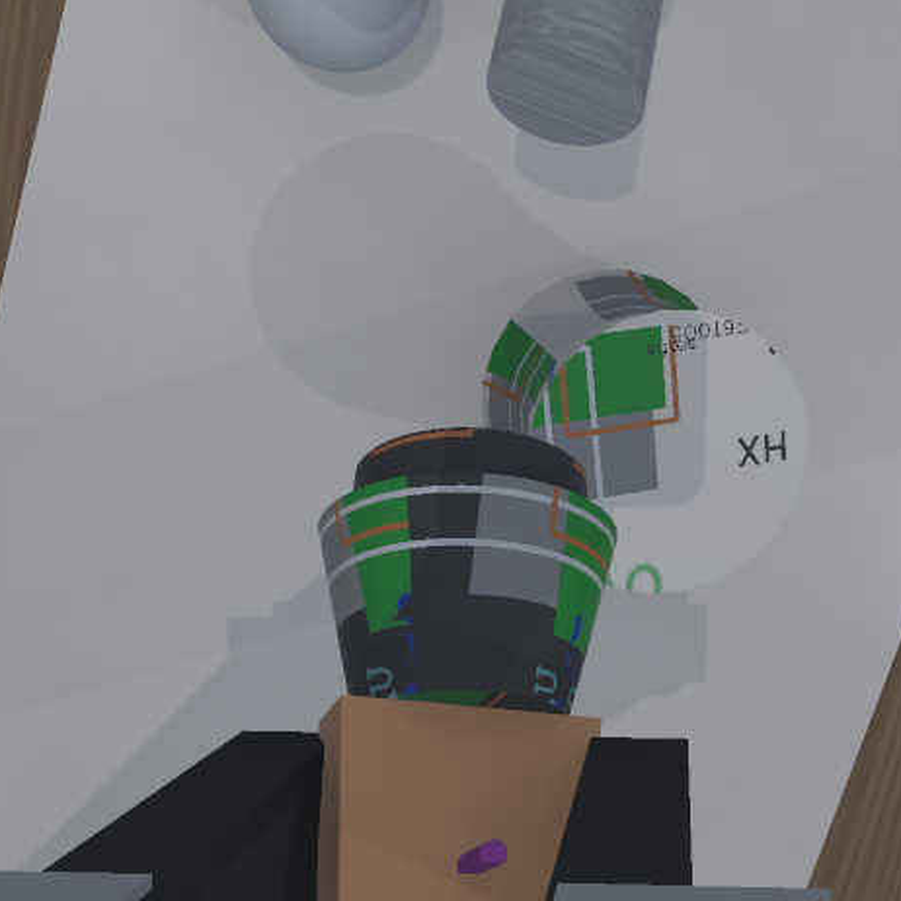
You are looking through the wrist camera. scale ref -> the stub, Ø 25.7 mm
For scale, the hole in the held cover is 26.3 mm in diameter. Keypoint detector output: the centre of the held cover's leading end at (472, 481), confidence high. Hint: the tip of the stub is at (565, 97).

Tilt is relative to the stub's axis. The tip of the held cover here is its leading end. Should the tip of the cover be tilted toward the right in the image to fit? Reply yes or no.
yes

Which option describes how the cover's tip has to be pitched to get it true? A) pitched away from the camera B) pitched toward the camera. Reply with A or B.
B

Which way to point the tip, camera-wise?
Toward the camera.

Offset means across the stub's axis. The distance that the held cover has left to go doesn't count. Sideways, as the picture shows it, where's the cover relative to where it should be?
Too far left
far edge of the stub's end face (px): (555, 142)
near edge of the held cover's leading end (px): (480, 426)
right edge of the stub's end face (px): (642, 116)
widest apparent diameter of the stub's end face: 161 px
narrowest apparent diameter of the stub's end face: 97 px

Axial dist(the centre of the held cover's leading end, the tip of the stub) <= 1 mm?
no
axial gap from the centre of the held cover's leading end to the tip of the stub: 66 mm
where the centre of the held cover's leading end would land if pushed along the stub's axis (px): (552, 95)
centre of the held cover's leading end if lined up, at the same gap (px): (487, 483)
